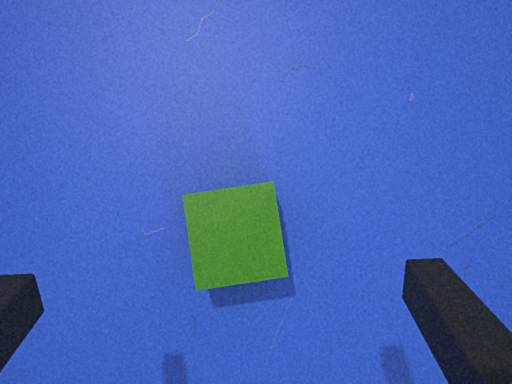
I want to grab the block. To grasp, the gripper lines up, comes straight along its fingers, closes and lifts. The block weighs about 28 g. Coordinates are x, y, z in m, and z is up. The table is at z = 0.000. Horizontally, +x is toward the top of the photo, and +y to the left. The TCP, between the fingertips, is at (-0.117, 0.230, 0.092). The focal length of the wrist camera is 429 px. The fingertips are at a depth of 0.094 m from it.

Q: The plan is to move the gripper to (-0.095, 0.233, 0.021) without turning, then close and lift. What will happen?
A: It's held firmly, and lifts cleanly.

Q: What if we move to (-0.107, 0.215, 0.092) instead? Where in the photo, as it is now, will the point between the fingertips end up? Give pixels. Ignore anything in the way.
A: (290, 241)

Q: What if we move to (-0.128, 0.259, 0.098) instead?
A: (75, 344)
